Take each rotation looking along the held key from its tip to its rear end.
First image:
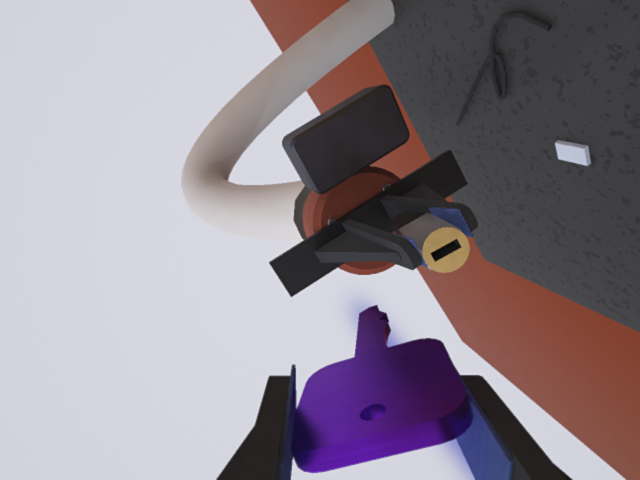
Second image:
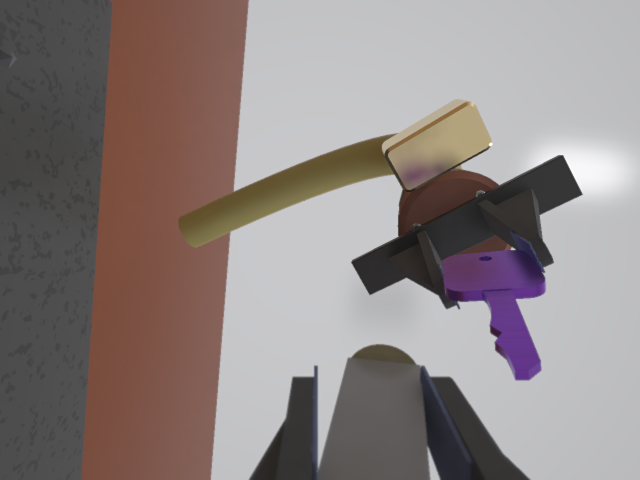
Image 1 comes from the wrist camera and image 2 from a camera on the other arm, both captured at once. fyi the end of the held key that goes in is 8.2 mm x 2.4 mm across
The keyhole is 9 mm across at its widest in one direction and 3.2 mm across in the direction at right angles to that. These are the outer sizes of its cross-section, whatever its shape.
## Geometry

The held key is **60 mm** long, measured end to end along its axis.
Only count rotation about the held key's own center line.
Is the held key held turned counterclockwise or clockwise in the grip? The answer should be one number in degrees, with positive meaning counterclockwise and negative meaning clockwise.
-20
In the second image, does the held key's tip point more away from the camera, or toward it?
Toward
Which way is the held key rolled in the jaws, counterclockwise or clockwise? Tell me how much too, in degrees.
20° clockwise
